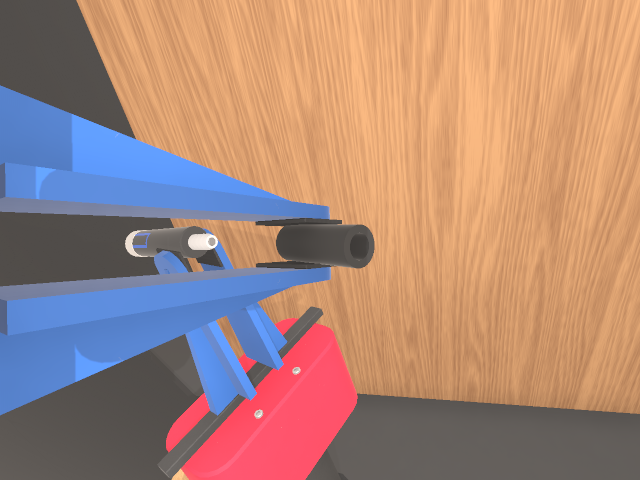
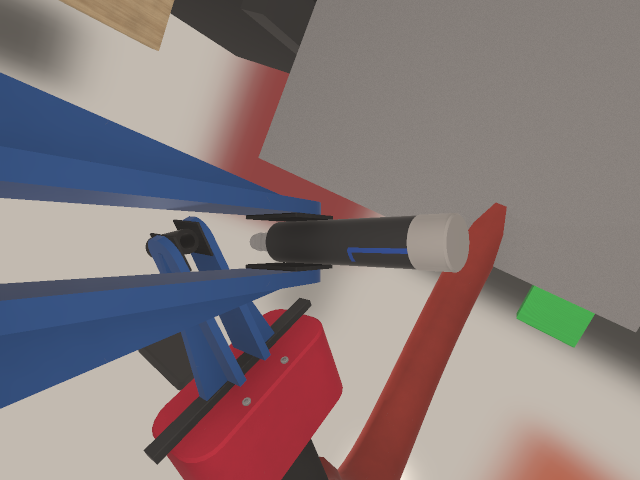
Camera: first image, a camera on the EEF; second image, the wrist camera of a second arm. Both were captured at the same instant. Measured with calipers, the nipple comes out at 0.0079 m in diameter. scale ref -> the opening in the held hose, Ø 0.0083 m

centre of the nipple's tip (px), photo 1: (211, 241)
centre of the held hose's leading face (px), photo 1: (290, 242)
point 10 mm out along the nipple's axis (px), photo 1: (223, 241)
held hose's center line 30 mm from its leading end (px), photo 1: (347, 245)
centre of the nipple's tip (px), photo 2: (255, 241)
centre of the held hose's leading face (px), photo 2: (187, 241)
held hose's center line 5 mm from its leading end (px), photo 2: (182, 242)
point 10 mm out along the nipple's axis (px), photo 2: (241, 241)
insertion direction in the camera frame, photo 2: [0.73, 0.00, -0.68]
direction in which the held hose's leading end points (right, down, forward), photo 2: [0.72, -0.10, -0.68]
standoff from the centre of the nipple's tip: 54.1 mm
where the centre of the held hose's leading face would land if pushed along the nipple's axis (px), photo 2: (252, 241)
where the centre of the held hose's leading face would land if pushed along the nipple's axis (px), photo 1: (213, 243)
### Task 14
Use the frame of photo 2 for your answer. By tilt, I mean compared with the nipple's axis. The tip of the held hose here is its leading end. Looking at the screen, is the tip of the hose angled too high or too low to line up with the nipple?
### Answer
Too high
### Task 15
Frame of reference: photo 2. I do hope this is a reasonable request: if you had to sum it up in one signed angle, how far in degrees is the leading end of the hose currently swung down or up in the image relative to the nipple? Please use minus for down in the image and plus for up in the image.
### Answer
+6°
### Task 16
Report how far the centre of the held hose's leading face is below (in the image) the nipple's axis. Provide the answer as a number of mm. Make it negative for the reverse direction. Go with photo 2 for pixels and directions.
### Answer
-0.2
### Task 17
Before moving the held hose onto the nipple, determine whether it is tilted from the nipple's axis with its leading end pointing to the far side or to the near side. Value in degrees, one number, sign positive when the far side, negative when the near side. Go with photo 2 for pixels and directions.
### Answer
0
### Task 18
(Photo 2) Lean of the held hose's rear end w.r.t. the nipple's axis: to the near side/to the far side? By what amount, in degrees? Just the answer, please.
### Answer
0°
